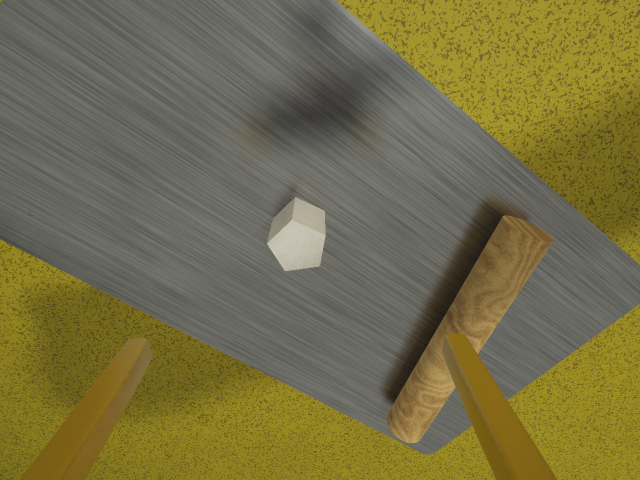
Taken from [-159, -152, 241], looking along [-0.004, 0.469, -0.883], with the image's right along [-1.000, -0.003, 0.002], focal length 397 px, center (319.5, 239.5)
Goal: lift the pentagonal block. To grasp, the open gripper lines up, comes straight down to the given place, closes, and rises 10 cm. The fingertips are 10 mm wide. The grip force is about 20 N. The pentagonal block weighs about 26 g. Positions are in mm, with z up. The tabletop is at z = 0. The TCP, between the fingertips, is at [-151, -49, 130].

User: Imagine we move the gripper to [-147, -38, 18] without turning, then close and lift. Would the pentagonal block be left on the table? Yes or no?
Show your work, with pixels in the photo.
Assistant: Open fingertips: [214, 234] and [385, 232]
Their height above the table: 18 mm
Way in: clear.
The fingers overlap it by 17 mm from their tips.
Width at the pads: 33 mm
Once gripped, the pads press on it about 5° from head-on.
Weight: about 26 g
Center of mass: [299, 234], 2 mm horizontally from the middle of where it's gripped
The pads can hold that.
Answer: No

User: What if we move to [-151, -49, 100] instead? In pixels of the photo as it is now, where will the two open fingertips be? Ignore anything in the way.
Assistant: [176, 299] and [423, 295]

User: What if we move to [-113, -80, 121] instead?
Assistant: [36, 261] and [343, 257]

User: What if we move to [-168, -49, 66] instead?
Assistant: [230, 259] and [441, 256]

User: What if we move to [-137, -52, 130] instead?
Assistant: [113, 341] and [408, 337]

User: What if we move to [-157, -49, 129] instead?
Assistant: [168, 346] and [458, 342]

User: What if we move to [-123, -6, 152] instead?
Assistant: [77, 474] and [366, 471]

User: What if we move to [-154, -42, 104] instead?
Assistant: [183, 317] and [431, 313]

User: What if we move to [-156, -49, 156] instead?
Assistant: [138, 405] and [482, 401]
